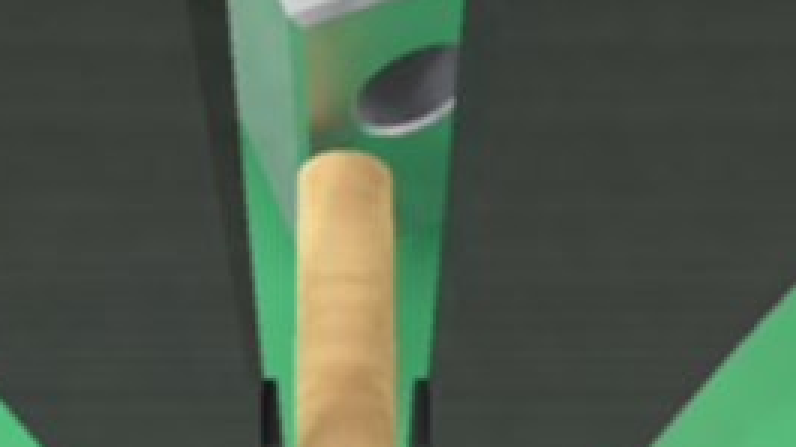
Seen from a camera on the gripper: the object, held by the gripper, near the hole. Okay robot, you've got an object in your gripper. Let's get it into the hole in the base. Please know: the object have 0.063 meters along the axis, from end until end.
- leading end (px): (345, 179)
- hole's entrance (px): (415, 90)
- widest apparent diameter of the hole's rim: 127 px
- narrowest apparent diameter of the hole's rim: 66 px
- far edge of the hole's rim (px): (427, 120)
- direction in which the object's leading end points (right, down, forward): [0.00, -0.94, 0.34]
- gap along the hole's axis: 3 mm

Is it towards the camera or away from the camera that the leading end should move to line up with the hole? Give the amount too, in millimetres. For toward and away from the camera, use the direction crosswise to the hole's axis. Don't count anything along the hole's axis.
towards, 4 mm

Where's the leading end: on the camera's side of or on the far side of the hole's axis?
far side

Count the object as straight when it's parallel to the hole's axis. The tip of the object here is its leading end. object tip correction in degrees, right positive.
-20

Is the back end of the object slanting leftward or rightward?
It slants leftward.

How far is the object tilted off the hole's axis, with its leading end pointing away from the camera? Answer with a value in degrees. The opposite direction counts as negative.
9

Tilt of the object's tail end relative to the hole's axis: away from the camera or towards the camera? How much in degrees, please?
towards, 9 degrees
